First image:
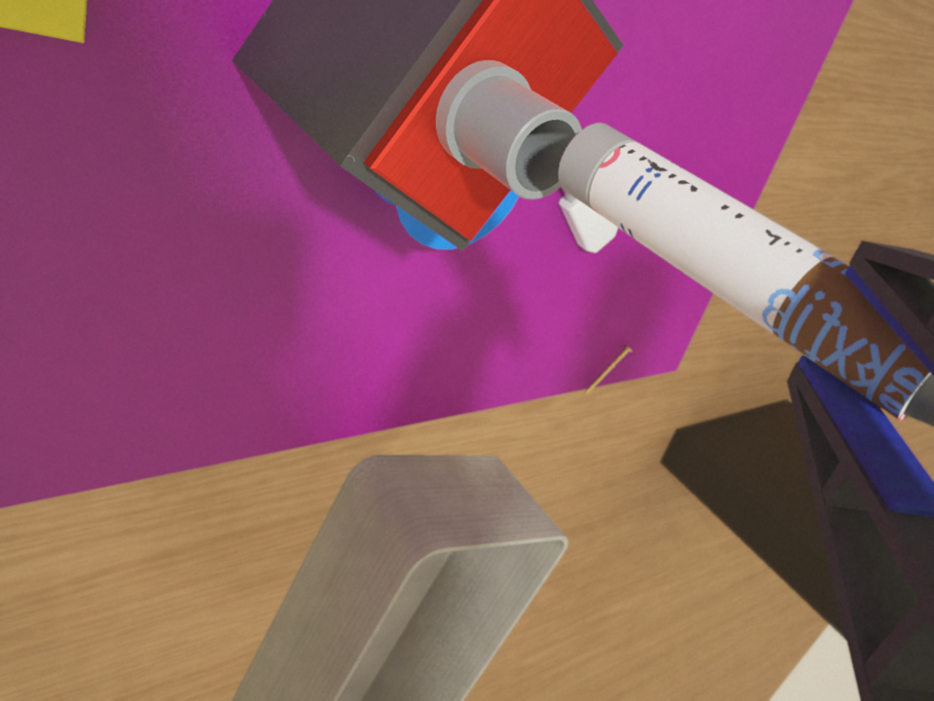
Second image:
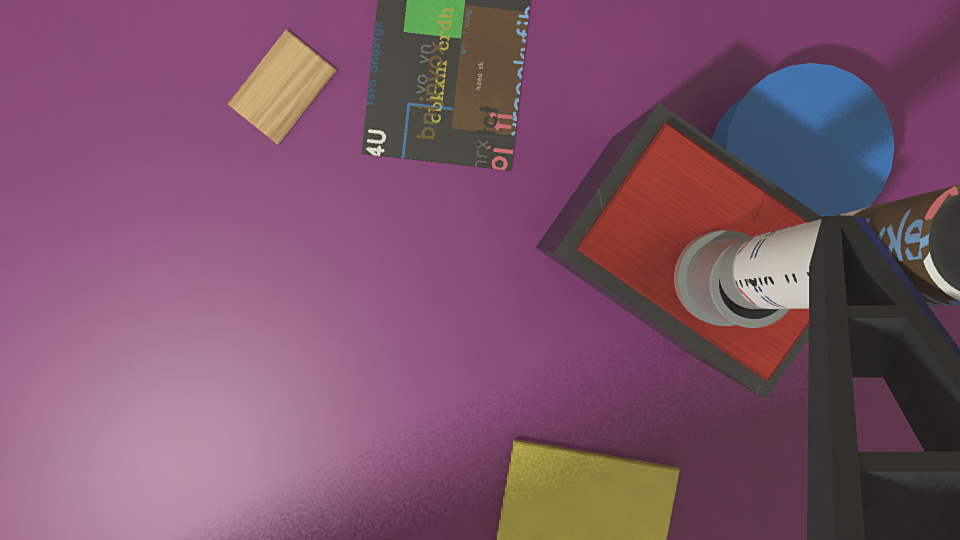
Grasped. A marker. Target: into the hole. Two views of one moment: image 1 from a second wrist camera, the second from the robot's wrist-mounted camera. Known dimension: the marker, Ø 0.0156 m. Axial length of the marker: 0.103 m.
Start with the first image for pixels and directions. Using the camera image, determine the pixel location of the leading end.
[583, 157]

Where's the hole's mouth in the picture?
[546, 156]

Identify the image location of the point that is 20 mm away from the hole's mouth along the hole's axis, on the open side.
[605, 195]

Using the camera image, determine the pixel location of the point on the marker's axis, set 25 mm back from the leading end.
[672, 213]

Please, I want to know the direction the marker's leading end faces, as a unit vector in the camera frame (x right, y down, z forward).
[-0.59, -0.58, 0.56]

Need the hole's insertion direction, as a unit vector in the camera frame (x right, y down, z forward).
[-0.52, -0.56, 0.64]

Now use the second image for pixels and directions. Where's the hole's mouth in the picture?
[754, 283]

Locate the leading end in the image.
[752, 273]

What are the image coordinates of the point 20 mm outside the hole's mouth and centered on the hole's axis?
[786, 289]

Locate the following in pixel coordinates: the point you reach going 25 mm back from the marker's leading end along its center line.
[801, 266]

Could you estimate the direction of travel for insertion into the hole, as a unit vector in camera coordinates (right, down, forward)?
[0.00, -0.05, 1.00]

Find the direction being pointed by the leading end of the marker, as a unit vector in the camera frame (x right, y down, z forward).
[-0.05, 0.04, 1.00]

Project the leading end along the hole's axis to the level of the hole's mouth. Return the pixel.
[740, 271]

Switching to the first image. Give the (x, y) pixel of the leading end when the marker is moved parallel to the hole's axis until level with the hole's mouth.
[559, 141]

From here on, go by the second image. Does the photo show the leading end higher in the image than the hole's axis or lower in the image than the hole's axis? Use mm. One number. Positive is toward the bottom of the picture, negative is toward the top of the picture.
-2.2

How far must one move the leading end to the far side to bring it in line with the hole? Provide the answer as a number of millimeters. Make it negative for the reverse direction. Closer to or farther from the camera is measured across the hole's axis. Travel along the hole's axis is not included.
3.6

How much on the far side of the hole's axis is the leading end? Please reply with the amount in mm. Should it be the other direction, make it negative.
-3.6

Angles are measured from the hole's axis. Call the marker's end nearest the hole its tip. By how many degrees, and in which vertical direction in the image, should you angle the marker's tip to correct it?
6° up

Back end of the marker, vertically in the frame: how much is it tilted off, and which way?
6°, up

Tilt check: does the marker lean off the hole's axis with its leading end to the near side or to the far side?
near side

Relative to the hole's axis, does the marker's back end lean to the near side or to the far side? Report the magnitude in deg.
2 degrees to the far side

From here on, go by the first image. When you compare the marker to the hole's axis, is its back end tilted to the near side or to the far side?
far side

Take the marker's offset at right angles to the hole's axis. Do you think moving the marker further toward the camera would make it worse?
No

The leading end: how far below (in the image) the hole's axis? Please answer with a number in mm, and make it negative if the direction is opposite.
-4.0
